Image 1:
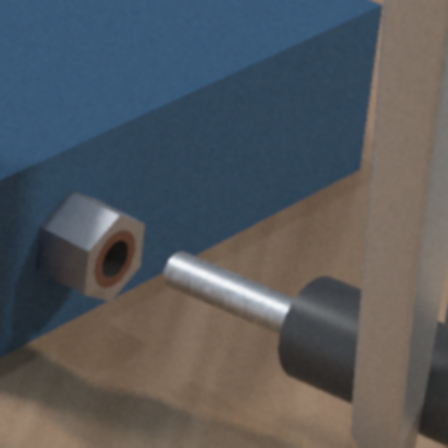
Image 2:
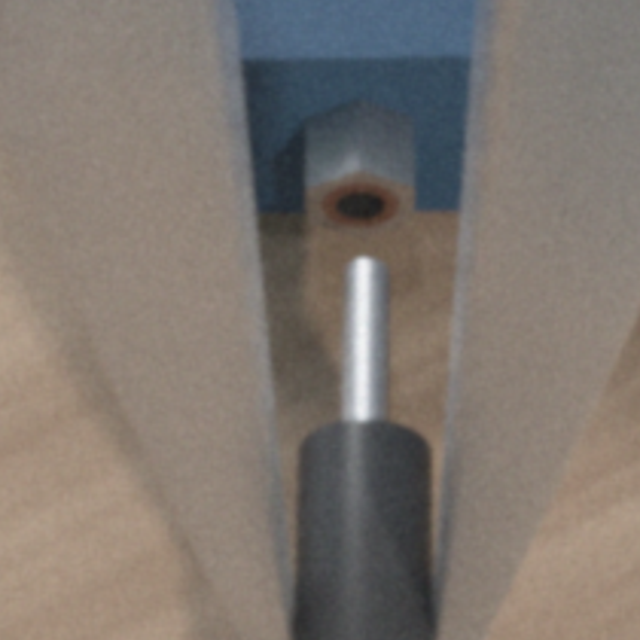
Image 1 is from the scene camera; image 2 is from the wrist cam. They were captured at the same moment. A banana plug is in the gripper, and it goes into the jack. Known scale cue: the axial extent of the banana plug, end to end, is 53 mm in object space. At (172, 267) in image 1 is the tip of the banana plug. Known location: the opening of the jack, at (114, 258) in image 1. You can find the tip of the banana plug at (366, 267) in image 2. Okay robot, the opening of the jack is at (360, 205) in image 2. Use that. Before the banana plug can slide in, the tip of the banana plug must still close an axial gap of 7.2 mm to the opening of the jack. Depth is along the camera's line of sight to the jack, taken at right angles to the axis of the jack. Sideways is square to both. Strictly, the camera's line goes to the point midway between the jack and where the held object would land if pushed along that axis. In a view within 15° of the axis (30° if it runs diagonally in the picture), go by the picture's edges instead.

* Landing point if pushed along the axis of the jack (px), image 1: (119, 241)
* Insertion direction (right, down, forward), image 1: [-0.69, -0.31, 0.65]

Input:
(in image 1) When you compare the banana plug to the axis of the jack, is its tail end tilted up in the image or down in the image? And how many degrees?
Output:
3.1° up

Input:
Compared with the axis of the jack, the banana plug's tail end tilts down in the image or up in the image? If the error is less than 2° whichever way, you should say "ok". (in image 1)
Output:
Up
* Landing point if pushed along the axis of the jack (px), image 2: (366, 192)
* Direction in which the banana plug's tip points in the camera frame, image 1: [-0.68, -0.24, 0.69]

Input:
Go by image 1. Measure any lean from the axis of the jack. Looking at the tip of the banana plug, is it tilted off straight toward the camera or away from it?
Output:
Away
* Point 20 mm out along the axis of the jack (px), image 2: (362, 415)
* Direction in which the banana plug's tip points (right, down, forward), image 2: [0.01, -0.92, 0.38]
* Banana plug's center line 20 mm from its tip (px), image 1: (327, 334)

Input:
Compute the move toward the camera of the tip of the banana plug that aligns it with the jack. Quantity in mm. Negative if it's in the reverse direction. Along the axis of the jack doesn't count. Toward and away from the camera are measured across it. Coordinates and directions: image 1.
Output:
-1

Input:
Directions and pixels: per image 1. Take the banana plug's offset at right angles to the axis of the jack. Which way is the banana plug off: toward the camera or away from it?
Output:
Toward the camera, 1 mm.
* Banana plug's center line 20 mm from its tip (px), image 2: (364, 476)
